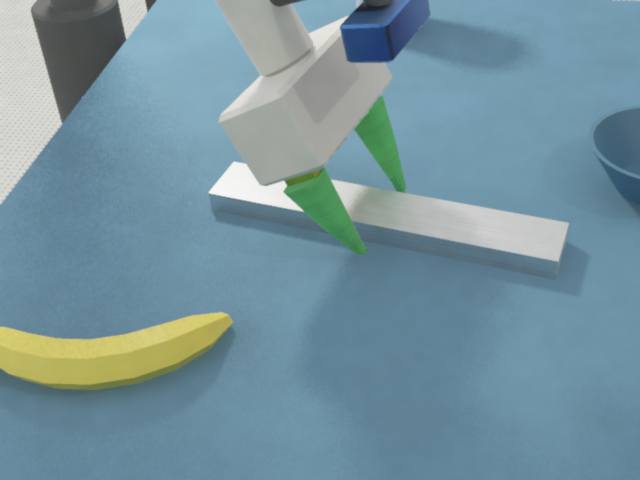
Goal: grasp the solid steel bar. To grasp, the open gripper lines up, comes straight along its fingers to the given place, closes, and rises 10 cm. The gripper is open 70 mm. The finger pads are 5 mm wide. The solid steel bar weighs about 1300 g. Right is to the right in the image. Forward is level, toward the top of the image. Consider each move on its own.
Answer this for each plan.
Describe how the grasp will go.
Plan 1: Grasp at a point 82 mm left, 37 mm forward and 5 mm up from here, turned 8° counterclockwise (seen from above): It swings in the fingers, since they grip too far from its center of mass.
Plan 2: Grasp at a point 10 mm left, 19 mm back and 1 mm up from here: A finger hits the solid steel bar on the way in.
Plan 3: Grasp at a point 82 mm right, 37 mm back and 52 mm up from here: The fingers miss it, and close on air.
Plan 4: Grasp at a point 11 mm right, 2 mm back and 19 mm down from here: A finger hits the table on the way in.
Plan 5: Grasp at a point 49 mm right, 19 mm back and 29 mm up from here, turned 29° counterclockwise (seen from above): The fingers miss it, and close on air.
